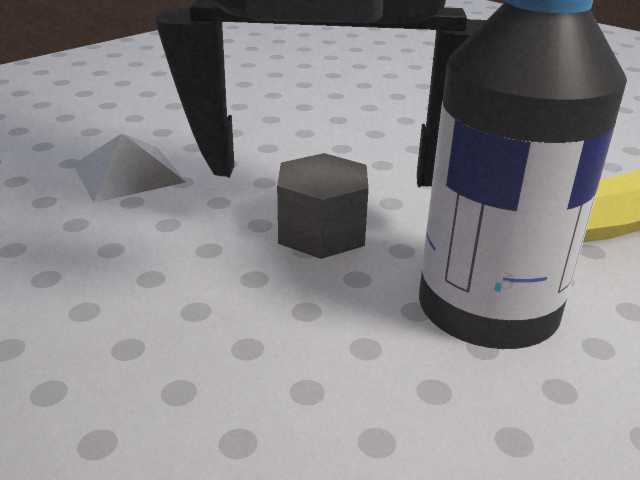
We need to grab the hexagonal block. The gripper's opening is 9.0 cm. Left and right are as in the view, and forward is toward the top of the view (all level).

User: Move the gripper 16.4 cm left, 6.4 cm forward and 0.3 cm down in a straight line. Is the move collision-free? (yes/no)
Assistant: no
